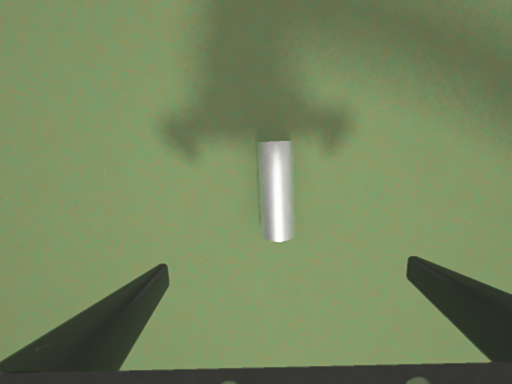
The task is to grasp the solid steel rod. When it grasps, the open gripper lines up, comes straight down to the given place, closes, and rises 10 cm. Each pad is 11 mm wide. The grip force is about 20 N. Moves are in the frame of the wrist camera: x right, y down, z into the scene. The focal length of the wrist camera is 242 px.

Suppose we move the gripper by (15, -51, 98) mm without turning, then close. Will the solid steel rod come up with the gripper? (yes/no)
yes
